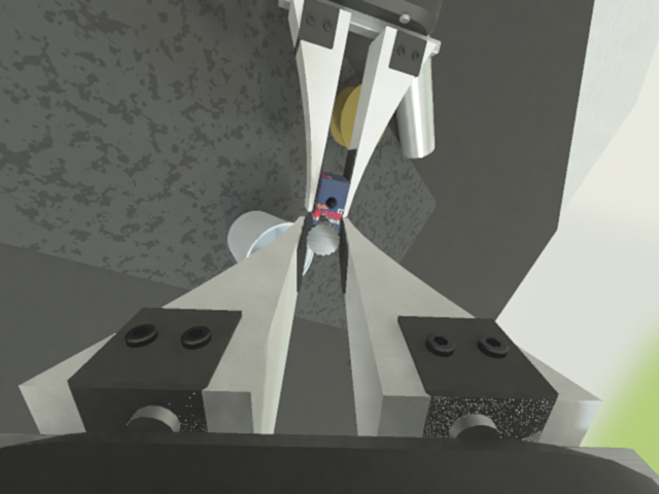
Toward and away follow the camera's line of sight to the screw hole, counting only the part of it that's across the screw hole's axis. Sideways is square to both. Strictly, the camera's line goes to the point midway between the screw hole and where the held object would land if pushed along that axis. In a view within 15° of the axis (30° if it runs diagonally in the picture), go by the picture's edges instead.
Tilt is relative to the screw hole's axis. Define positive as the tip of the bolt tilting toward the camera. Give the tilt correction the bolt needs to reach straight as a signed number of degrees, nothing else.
7

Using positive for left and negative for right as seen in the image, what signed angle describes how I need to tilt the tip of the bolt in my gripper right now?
7°

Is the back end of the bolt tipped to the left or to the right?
left

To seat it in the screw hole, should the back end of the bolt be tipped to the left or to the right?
right

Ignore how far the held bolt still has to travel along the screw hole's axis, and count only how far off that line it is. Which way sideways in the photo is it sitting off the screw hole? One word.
left

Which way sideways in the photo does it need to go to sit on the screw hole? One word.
right

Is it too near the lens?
No
